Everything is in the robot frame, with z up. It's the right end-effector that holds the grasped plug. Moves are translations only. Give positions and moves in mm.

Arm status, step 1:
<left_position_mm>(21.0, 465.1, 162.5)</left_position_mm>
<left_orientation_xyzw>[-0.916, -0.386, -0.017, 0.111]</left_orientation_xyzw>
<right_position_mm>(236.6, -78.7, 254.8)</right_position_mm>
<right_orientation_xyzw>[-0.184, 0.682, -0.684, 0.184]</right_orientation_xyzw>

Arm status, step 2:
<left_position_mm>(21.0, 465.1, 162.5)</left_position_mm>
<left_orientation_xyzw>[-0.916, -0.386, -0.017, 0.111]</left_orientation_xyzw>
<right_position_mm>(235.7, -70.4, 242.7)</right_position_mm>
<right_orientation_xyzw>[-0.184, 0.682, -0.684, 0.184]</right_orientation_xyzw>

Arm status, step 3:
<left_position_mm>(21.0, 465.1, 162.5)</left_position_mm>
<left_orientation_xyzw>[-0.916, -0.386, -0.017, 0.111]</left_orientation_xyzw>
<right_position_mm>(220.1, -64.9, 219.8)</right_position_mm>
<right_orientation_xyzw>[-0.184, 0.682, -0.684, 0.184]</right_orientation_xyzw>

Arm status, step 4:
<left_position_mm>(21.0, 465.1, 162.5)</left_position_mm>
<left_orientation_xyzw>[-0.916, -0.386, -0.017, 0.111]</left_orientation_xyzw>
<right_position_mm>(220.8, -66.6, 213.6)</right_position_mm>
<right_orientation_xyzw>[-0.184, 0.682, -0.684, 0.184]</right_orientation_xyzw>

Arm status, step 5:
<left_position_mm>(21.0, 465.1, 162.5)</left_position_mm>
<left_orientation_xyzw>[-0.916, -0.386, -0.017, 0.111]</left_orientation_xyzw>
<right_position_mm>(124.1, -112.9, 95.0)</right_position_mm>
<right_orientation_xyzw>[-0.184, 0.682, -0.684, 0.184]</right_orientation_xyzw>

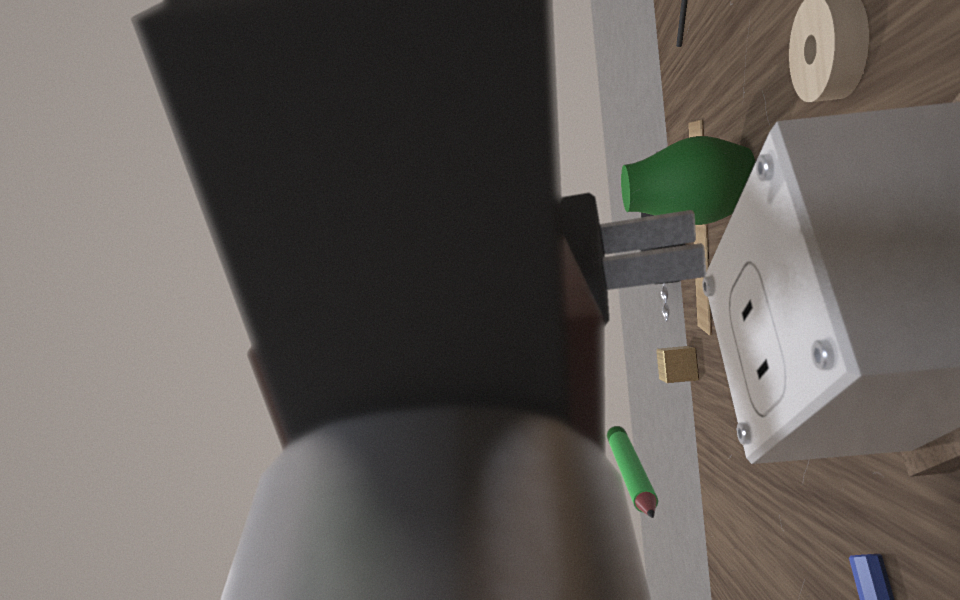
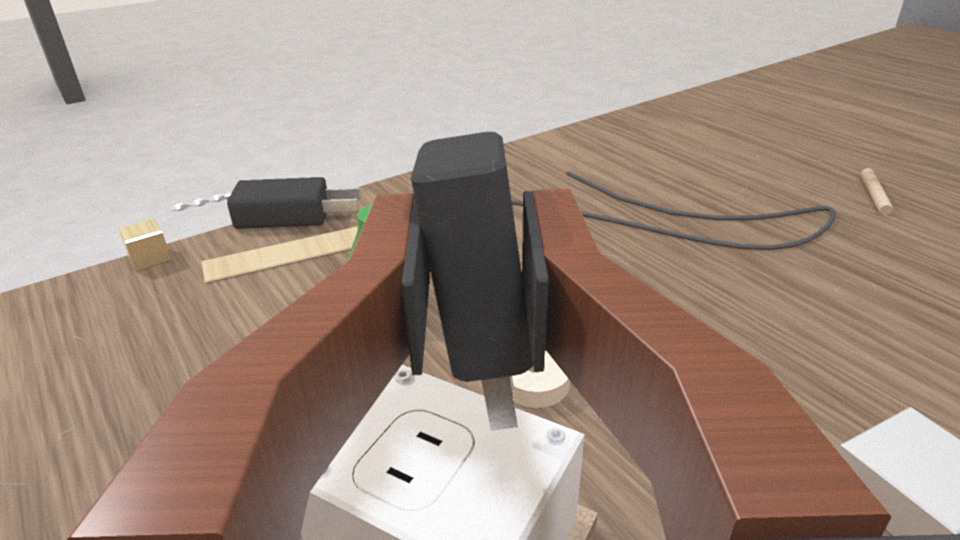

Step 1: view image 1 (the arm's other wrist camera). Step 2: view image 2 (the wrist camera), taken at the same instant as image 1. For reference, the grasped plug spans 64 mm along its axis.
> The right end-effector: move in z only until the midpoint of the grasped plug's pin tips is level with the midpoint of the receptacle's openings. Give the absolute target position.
(124.1, -112.9, 83.6)
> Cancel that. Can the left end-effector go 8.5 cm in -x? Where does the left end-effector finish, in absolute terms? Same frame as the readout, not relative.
(-64.0, 465.1, 162.5)
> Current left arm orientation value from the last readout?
[-0.916, -0.386, -0.017, 0.111]
